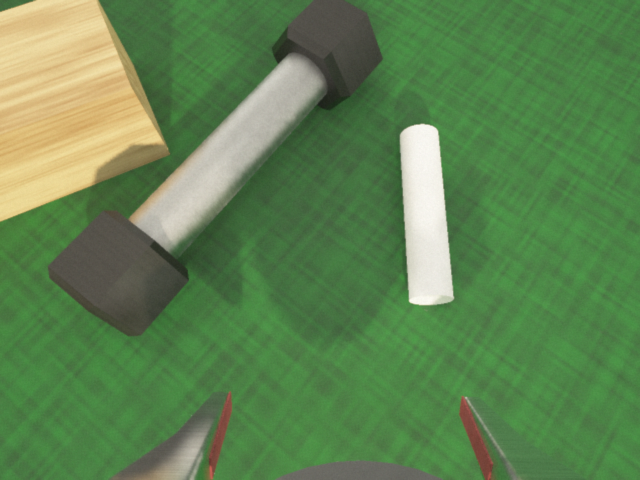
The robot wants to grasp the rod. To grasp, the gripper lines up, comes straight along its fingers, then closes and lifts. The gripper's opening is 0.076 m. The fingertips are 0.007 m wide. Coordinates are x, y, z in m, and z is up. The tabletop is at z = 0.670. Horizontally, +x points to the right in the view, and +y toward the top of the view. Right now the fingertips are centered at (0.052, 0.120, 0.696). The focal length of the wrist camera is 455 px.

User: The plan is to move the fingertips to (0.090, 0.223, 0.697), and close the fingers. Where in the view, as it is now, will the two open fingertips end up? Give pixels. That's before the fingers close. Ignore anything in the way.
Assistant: (339, 136) and (524, 139)

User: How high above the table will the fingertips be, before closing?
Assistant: 0.027 m

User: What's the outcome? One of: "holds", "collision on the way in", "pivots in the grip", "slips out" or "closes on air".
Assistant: closes on air
